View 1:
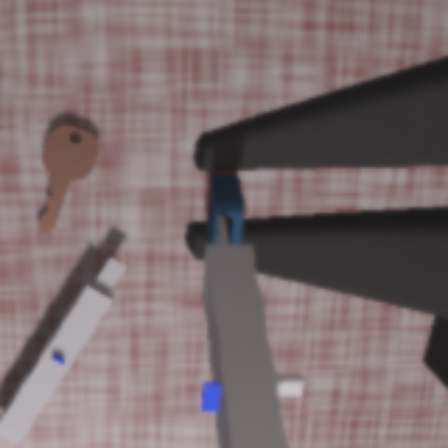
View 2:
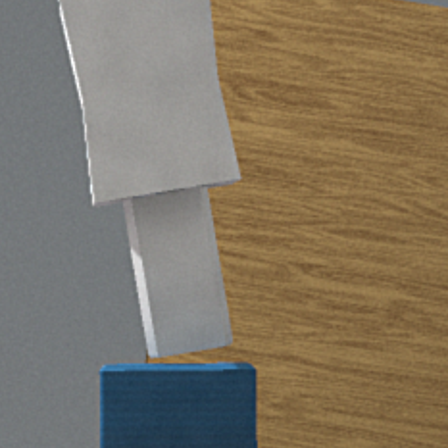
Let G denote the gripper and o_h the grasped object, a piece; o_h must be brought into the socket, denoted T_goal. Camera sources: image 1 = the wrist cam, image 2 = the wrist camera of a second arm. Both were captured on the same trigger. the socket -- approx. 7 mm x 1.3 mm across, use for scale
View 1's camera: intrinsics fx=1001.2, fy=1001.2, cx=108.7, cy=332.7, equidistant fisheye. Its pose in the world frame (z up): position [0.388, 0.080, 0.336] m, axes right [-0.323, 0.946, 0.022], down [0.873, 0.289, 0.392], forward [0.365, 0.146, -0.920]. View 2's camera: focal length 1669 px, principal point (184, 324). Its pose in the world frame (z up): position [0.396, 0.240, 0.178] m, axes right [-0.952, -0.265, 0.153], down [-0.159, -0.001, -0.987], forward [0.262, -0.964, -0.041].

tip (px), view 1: (220, 228)
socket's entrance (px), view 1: (227, 232)
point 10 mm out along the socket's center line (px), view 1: (232, 259)
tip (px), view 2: (191, 351)
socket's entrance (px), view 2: (177, 363)
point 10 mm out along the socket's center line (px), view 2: (176, 230)
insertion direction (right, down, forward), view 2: [0.01, 1.00, 0.00]
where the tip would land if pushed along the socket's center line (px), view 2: (191, 363)
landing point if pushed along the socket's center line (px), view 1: (220, 226)
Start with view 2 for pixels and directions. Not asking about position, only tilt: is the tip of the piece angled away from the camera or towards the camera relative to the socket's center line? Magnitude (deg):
away, 2°
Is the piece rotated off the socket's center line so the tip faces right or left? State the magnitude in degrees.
right, 9°
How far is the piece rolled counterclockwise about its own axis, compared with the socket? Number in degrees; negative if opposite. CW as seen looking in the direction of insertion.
2
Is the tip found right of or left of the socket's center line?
right
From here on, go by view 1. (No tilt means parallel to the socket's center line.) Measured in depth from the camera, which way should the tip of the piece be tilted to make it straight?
Away from the camera
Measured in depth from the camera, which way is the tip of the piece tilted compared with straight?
Toward the camera
